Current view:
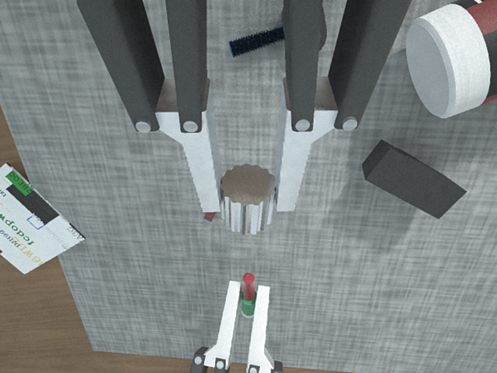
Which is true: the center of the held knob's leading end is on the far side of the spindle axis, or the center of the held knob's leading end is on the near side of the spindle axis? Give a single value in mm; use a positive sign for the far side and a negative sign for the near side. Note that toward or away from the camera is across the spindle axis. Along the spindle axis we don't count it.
2

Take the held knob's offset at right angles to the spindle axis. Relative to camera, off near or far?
Far

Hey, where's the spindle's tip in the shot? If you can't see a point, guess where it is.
(248,277)

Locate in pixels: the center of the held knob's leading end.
(247,213)

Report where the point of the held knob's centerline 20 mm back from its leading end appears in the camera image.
(248,187)

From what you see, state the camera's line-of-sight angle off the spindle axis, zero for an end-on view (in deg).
26°

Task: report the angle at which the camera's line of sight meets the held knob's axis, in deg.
37°

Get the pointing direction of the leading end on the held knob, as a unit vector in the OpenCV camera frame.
[-0.04, 0.66, 0.75]

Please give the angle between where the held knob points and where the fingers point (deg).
4°

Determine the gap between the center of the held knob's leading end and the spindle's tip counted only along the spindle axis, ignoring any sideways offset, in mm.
67 mm

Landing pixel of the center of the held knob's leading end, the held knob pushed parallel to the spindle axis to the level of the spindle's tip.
(248,273)
